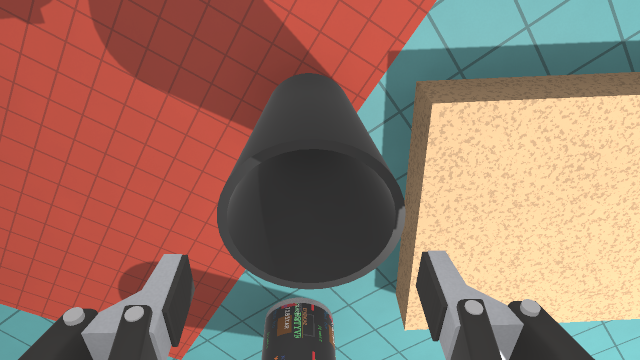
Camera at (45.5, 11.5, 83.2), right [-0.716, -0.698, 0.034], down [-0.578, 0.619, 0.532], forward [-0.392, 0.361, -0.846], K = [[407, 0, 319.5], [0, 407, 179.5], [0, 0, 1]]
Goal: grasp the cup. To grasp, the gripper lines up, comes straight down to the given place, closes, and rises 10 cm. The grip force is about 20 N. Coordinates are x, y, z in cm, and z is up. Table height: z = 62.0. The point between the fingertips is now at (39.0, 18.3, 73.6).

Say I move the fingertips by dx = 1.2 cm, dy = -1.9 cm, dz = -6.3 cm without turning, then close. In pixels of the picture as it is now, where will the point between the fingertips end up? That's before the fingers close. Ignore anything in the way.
(316, 126)

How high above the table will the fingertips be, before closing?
5.3 cm

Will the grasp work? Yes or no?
Yes

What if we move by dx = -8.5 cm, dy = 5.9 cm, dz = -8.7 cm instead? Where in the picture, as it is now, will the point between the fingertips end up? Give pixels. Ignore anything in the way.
(340, 287)

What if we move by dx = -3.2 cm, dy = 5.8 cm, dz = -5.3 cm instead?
(273, 287)
